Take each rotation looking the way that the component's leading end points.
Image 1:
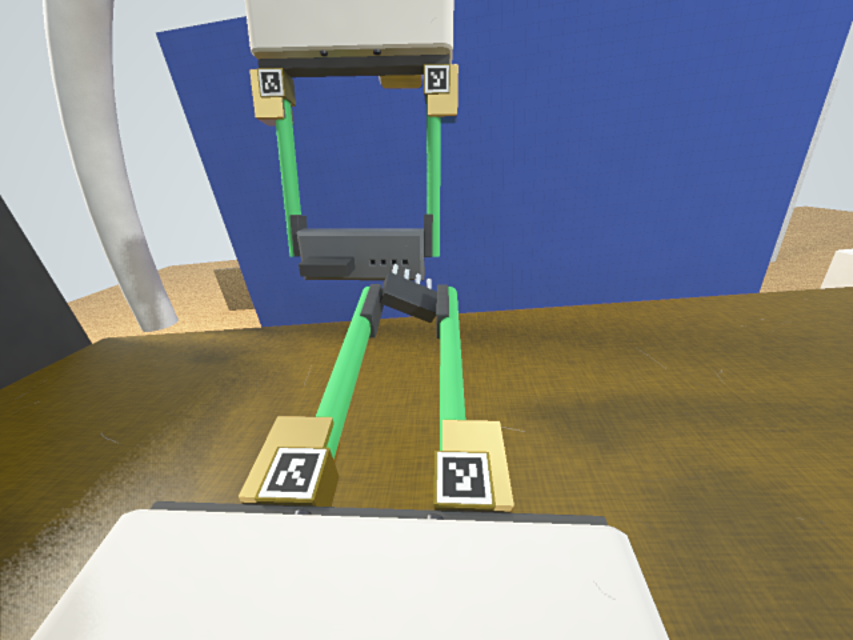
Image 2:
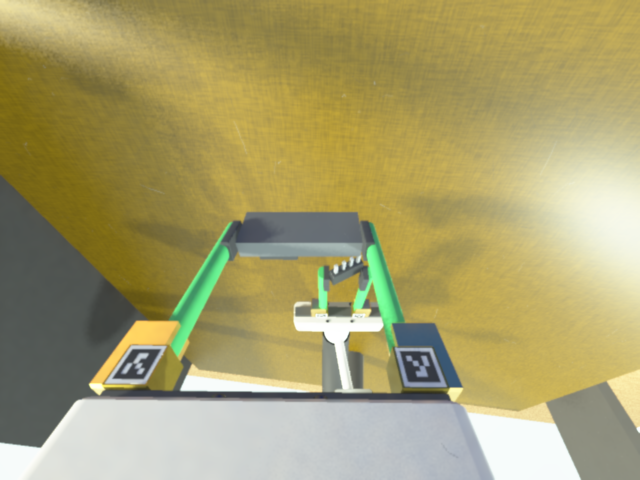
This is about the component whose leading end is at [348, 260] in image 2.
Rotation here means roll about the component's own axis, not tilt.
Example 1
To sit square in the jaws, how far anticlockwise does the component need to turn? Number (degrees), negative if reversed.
27
